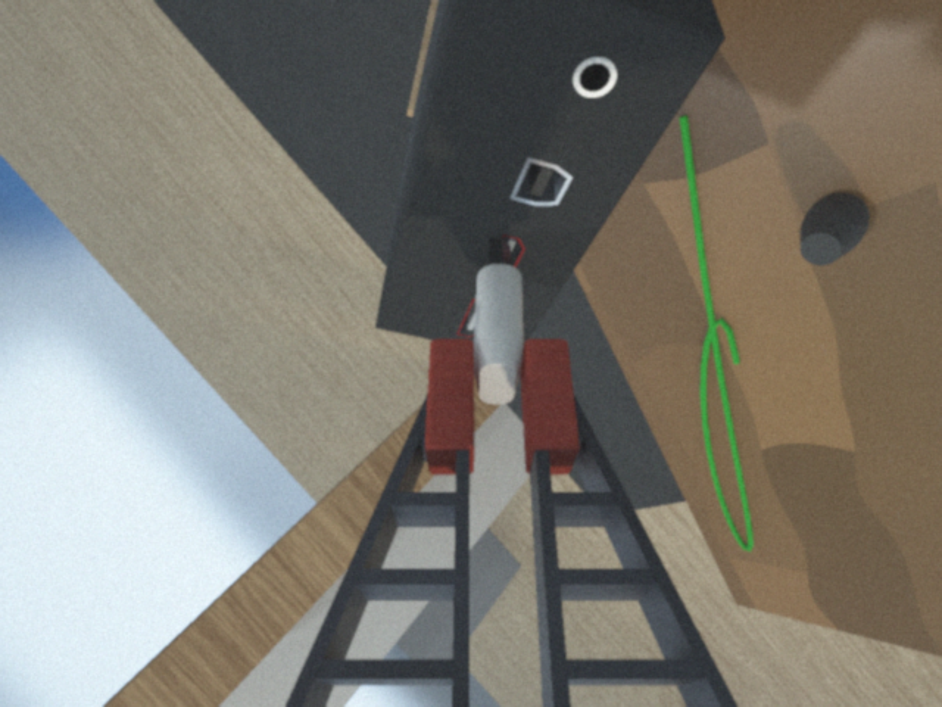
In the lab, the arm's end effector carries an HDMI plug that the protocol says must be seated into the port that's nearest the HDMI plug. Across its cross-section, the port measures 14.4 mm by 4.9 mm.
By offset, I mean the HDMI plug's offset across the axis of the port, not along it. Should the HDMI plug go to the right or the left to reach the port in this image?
The right
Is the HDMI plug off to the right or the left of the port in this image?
The left
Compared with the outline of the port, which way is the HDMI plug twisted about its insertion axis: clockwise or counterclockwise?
It's twisted counterclockwise.
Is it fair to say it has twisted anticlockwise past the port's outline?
Yes
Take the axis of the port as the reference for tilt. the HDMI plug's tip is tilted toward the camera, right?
no
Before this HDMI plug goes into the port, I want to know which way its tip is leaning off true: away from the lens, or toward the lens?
Away from the lens
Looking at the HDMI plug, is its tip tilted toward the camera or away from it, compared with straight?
away
